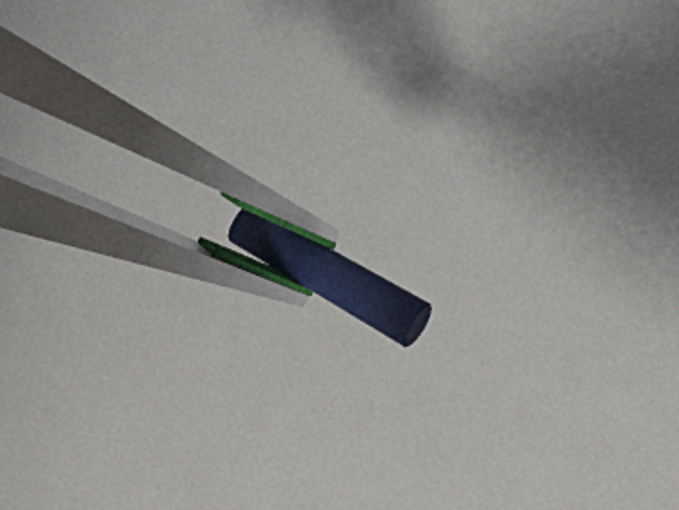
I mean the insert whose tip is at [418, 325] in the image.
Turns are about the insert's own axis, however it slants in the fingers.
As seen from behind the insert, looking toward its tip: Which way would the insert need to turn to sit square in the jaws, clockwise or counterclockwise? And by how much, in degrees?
clockwise, 7°

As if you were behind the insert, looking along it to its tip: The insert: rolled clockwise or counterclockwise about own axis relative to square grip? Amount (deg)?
counterclockwise, 7°

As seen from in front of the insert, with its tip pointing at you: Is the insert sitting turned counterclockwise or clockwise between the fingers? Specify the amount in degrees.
clockwise, 7°
